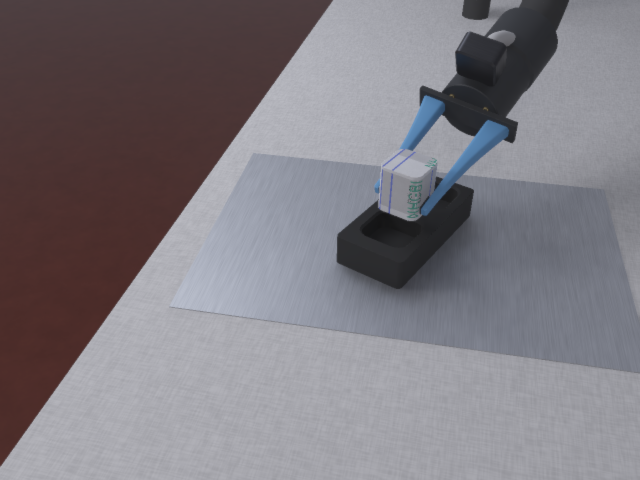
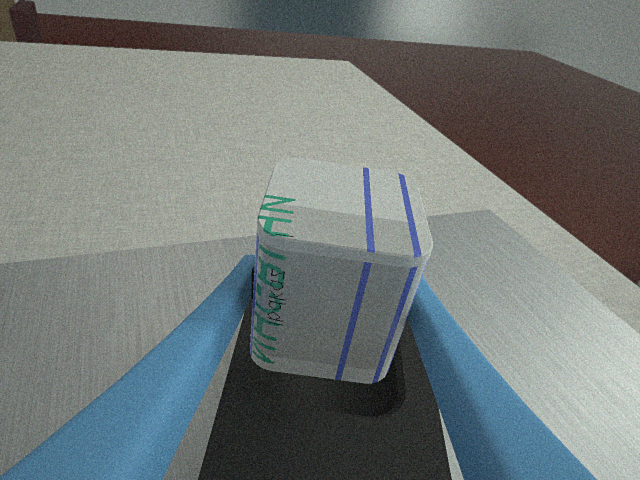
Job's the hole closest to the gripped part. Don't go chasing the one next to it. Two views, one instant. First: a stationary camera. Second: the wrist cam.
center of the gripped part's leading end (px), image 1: [405, 205]
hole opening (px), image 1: [392, 227]
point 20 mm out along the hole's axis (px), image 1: [393, 209]
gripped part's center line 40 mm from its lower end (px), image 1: [409, 165]
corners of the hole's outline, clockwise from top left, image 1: [357, 231], [383, 208], [426, 224], [401, 249]
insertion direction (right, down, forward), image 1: [-0.01, 0.80, 0.60]
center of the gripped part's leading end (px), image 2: [321, 323]
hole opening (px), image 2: [332, 349]
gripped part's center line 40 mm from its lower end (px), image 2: [344, 208]
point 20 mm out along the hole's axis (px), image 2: [341, 307]
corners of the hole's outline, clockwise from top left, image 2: [276, 295], [391, 311], [402, 416], [256, 397]
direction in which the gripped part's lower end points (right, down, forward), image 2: [-0.13, 0.80, 0.58]
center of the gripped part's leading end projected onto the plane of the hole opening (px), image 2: [313, 368]
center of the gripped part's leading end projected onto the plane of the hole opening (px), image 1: [403, 225]
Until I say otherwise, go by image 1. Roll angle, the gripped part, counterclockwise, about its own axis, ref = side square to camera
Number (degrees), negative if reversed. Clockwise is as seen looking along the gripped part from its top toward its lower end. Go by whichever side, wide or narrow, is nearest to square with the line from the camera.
-27
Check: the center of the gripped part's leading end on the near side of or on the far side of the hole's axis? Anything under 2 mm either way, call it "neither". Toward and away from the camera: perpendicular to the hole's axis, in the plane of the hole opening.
far side
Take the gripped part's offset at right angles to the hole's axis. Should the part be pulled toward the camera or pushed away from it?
pulled
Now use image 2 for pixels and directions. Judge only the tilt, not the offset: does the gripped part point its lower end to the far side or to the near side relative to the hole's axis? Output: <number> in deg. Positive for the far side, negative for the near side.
0
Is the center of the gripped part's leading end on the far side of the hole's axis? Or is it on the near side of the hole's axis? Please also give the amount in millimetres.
near side, 10 mm
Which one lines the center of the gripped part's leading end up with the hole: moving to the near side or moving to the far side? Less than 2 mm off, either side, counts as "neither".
far side
